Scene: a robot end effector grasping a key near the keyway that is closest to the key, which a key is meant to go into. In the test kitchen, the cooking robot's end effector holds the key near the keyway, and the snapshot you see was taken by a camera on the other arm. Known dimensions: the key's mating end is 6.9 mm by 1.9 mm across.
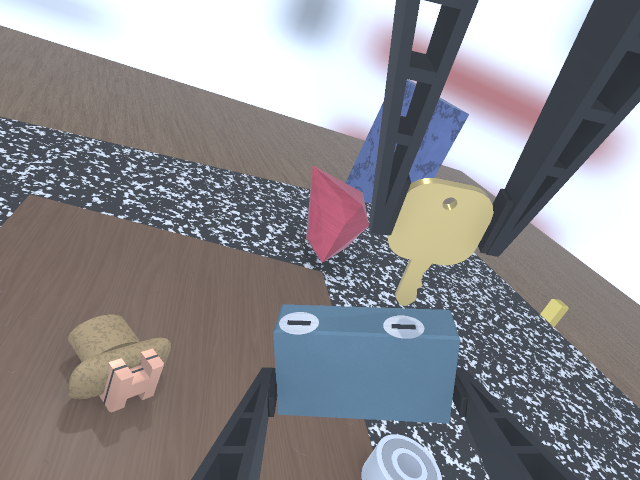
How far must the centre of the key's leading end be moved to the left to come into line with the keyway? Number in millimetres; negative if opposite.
-0.8
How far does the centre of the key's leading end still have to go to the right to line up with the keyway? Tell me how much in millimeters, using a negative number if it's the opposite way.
0.8
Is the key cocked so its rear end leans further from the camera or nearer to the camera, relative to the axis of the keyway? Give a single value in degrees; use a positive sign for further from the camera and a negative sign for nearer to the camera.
-11.1
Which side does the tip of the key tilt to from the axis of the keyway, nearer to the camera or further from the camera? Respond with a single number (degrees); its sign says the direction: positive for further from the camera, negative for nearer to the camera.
11.1
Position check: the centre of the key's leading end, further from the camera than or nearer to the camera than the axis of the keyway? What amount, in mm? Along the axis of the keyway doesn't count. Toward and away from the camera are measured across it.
7.4 mm further
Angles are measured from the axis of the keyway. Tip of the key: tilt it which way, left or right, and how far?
15.1° to the right
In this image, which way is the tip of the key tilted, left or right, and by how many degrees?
Left, 15.1 degrees
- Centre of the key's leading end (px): (402, 303)
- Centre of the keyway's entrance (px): (403, 326)
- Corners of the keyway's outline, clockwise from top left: (391, 323), (415, 324), (416, 329), (391, 328)
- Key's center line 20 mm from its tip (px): (423, 257)
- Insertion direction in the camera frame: [0.01, 0.92, 0.40]
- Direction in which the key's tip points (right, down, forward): [-0.21, 0.78, 0.59]
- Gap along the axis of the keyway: 4.0 mm
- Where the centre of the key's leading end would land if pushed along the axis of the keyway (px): (401, 314)
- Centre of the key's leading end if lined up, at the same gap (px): (404, 315)
